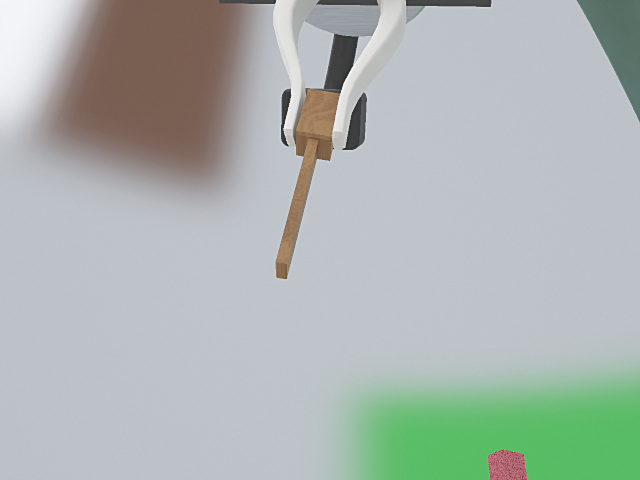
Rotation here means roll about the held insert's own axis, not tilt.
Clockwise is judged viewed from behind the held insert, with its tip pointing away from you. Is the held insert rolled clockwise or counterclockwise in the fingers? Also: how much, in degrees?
Counterclockwise, 9 degrees
